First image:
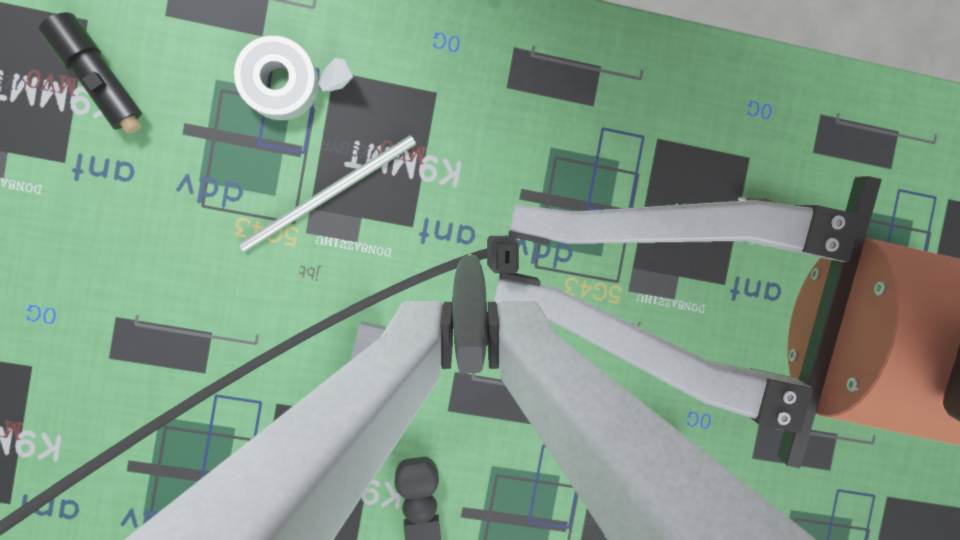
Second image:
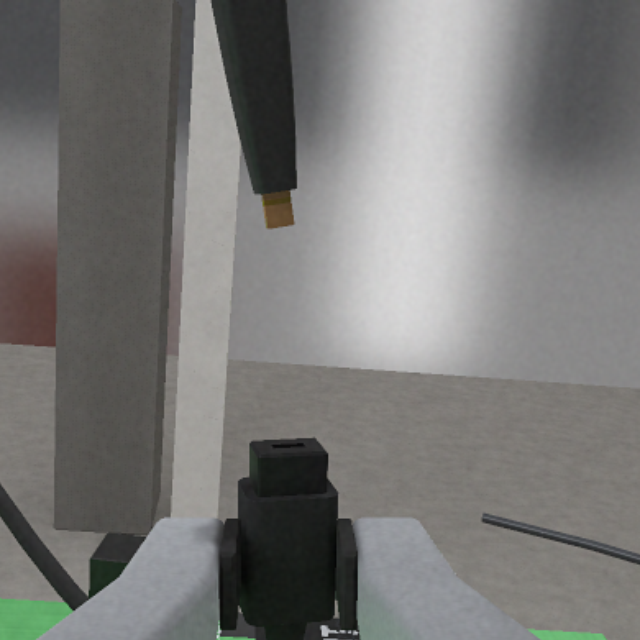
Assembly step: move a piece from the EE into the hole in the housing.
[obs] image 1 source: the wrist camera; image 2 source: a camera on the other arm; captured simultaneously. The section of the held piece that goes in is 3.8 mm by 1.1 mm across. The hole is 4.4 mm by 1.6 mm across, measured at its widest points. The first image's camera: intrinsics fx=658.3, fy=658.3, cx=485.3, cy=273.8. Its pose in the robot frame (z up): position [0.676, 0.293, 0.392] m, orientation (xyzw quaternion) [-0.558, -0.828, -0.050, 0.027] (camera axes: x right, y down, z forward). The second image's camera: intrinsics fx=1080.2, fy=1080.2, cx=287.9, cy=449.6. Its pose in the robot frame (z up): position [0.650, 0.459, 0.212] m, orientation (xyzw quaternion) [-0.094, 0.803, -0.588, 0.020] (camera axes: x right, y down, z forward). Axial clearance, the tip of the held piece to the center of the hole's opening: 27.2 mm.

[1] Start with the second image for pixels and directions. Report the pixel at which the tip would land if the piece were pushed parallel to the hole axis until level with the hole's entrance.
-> [277, 415]

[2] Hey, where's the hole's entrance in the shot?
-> [288, 445]

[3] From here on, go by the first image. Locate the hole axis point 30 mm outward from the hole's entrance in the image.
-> [519, 266]

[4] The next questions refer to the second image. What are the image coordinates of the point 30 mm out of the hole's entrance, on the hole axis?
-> [292, 217]

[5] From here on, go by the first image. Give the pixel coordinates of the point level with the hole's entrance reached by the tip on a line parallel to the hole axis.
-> [464, 253]

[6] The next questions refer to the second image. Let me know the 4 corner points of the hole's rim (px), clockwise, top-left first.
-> [271, 444], [302, 443], [305, 446], [273, 448]

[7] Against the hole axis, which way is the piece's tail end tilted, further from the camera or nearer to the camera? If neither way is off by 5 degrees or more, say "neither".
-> neither

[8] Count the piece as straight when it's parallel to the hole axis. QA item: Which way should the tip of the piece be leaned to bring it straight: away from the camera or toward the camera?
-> The tip should be leaned 2° away from the camera.

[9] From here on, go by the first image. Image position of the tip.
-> [469, 260]

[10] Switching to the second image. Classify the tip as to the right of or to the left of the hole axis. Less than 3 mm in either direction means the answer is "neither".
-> neither

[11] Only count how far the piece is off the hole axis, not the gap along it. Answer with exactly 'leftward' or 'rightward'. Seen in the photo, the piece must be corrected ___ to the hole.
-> rightward

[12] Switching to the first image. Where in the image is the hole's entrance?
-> [507, 257]

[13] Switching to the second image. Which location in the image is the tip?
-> [280, 226]

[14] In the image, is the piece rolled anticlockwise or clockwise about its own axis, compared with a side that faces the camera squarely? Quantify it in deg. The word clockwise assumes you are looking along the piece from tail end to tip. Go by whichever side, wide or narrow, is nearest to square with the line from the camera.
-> Unclear from this view: somewhere between 4 degrees clockwise and 24 degrees anticlockwise. A closer look or another angle would help.

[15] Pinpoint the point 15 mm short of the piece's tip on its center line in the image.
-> [264, 114]

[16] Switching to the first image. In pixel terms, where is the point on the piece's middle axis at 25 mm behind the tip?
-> [470, 282]

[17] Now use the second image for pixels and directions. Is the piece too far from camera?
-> Yes

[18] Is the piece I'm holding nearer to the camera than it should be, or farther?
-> It's farther than it should be.

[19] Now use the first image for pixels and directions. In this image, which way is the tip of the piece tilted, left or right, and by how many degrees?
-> Right, 4 degrees

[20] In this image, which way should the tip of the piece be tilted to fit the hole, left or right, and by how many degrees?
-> Left, 4 degrees
